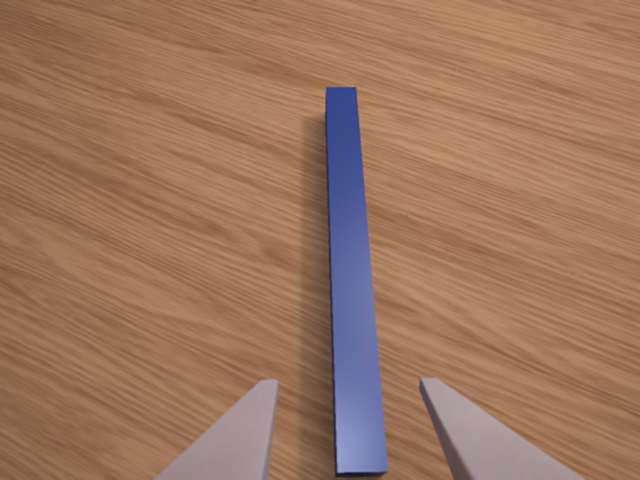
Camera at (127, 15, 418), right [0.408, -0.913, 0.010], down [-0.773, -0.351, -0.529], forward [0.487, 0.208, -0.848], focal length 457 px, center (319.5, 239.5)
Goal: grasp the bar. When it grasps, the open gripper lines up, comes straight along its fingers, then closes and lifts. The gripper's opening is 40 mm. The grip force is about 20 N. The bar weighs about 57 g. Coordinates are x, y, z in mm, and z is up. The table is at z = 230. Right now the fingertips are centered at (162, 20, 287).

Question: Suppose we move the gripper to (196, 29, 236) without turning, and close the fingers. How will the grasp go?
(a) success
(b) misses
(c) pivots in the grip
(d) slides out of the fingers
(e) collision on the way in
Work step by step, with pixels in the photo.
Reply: Open fingertips: (304, 331) and (399, 330)
Their height above the table: 6 mm
Way in: clear.
The fingers overlap it by 22 mm from their tips.
Width at the pads: 16 mm
Once gripped, the pads press on it head-on.
Weight: about 57 g
Center of mass: (347, 243)
The pads can hold that.
Answer: a
